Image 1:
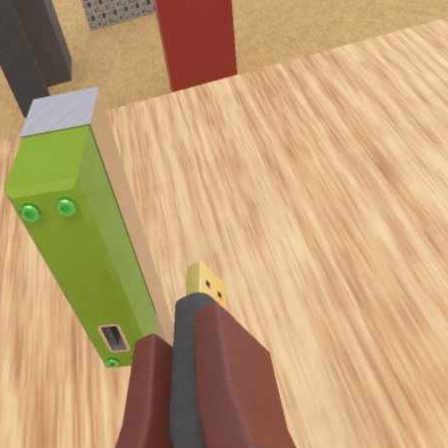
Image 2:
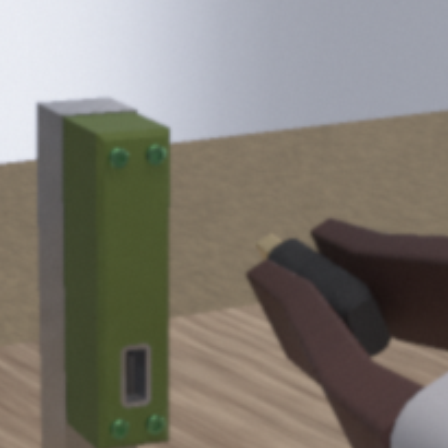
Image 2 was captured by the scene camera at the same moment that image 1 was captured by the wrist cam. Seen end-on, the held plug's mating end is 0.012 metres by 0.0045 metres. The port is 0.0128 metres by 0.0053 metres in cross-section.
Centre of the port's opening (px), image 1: (114, 338)
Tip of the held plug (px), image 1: (206, 275)
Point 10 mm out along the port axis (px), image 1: (111, 364)
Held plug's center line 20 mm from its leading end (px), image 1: (206, 339)
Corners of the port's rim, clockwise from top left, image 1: (100, 327), (116, 325), (127, 349), (112, 350)
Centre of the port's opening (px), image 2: (136, 375)
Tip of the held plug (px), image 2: (273, 259)
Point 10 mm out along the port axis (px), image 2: (152, 388)
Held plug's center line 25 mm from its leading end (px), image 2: (317, 291)
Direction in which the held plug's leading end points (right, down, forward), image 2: [-0.32, -0.35, 0.88]
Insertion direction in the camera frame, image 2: [-0.36, -0.30, 0.89]
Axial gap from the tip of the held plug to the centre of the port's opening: 2 mm
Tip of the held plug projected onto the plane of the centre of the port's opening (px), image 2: (269, 257)
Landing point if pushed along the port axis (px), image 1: (206, 270)
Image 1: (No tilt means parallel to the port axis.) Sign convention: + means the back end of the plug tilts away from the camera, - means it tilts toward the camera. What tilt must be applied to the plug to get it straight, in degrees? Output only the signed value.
-3
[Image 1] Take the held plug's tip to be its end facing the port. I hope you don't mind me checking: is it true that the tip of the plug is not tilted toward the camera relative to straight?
No
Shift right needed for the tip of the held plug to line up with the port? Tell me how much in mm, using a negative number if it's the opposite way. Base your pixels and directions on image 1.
-26
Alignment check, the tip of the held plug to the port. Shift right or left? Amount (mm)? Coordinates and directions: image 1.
26 mm left
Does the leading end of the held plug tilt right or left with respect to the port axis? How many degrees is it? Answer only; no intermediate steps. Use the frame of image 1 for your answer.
1° right
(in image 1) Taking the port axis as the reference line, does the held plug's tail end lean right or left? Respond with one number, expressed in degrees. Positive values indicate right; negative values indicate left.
-1
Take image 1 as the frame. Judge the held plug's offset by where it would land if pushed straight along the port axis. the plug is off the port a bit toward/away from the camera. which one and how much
toward, 33 mm
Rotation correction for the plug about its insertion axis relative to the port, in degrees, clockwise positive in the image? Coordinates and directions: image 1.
+27
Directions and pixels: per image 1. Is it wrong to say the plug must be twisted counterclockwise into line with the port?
Yes
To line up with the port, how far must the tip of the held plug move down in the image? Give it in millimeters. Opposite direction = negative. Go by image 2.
25
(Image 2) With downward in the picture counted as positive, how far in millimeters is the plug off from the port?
-25 mm
